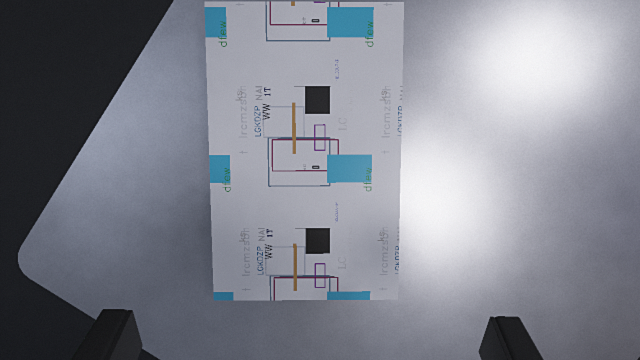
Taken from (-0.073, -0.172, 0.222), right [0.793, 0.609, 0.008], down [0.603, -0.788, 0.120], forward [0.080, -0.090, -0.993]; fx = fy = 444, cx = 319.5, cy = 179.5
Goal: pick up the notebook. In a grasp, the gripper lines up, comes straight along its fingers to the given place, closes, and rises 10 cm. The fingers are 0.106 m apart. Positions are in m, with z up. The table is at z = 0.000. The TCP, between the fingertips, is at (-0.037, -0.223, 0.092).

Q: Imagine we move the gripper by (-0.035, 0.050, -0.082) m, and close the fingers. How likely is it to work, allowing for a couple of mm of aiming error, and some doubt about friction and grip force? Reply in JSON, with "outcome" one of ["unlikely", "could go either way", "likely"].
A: {"outcome": "could go either way"}

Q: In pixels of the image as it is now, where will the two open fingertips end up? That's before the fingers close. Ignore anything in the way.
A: (207, 127) and (430, 132)

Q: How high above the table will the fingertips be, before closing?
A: 0.010 m
